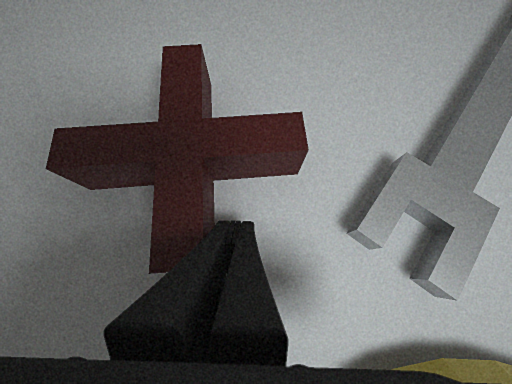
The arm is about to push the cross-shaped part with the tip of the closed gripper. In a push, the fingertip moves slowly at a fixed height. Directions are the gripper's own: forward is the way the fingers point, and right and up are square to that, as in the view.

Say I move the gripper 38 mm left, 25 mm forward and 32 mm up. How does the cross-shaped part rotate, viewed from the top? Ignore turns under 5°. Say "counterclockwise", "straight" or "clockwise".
clockwise
